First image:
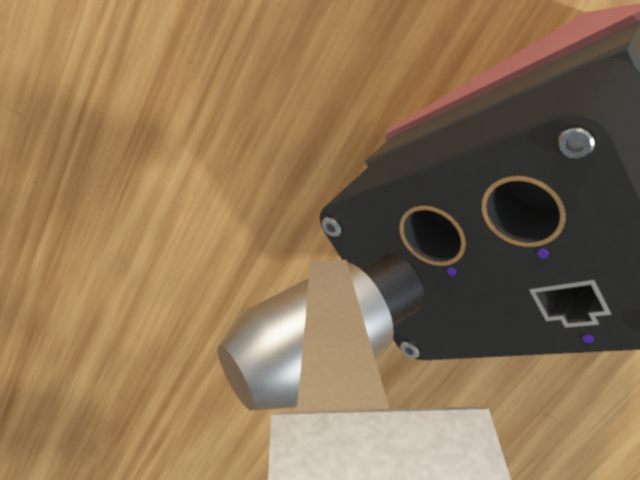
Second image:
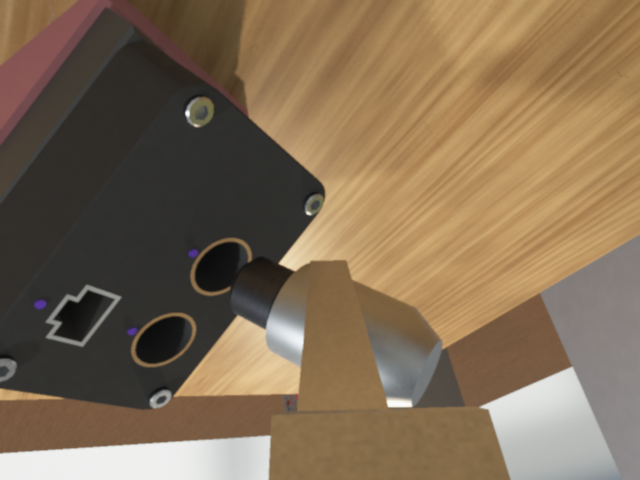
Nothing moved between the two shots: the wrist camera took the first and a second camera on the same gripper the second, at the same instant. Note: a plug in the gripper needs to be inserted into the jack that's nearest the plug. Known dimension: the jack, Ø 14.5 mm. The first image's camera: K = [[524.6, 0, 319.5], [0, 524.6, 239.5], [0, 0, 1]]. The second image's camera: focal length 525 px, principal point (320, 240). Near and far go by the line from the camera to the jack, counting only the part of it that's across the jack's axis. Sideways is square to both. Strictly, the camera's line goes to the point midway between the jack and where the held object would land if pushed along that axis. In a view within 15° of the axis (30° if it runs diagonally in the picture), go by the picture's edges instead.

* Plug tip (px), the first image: (407, 278)
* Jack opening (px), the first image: (431, 236)
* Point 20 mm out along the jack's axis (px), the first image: (391, 287)
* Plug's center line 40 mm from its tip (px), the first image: (253, 367)
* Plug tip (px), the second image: (244, 282)
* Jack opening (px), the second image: (222, 267)
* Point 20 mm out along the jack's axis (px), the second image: (266, 316)
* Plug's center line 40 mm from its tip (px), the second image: (407, 363)
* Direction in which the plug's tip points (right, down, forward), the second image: [-0.83, -0.35, 0.43]
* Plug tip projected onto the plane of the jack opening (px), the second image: (219, 254)
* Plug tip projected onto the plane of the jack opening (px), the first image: (429, 249)
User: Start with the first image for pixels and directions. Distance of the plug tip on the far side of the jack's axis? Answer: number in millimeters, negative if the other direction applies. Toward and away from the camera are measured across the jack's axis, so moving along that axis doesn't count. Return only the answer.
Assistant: 4
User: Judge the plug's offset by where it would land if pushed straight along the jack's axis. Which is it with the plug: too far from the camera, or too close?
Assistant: Too far from the camera, 4 mm.
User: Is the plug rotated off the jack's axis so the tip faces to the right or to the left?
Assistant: Right
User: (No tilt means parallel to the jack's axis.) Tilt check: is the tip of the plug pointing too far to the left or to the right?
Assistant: right
